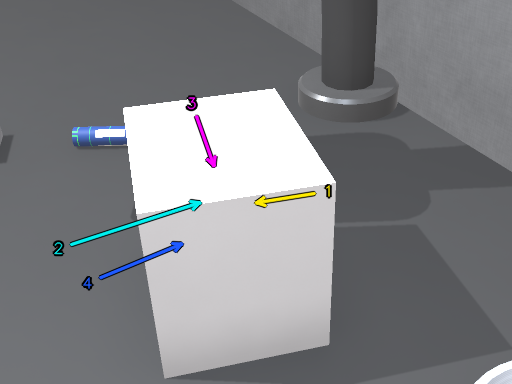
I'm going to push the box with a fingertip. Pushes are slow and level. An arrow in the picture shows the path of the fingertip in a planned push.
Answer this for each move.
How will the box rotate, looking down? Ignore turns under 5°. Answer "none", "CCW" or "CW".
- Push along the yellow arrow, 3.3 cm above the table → CCW
